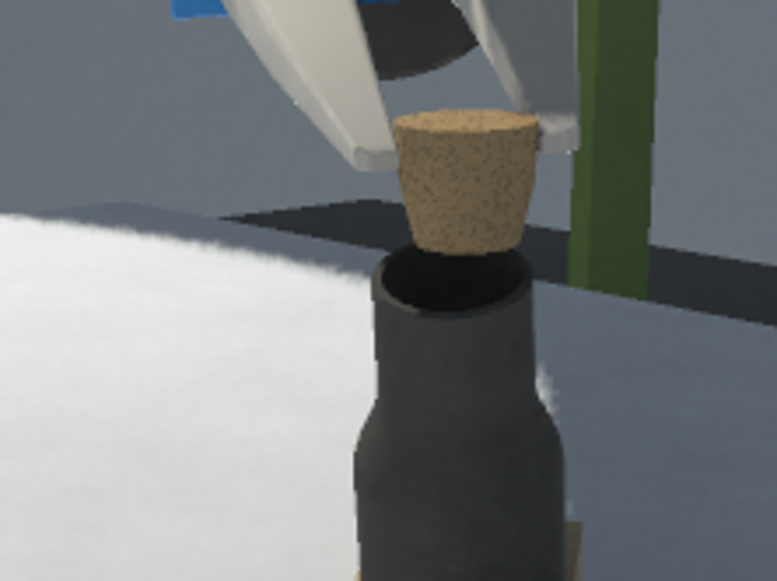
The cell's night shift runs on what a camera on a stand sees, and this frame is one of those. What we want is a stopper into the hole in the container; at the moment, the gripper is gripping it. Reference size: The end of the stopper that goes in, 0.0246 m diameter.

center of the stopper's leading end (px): [467, 241]
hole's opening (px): [452, 274]
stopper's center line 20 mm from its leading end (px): [466, 132]
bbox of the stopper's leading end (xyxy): [415, 230, 520, 253]
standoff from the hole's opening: 4 mm
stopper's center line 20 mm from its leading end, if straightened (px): [464, 142]
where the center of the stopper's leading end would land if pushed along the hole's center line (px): [468, 261]
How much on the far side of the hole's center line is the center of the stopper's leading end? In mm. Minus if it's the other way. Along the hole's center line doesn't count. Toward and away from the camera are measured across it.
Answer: 5
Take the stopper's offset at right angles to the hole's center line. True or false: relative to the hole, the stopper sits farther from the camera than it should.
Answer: True
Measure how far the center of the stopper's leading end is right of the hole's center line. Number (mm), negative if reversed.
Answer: 3
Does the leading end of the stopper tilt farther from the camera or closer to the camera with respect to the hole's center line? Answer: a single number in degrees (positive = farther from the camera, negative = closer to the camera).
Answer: -16.3
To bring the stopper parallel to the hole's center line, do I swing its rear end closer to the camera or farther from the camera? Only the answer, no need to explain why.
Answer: closer
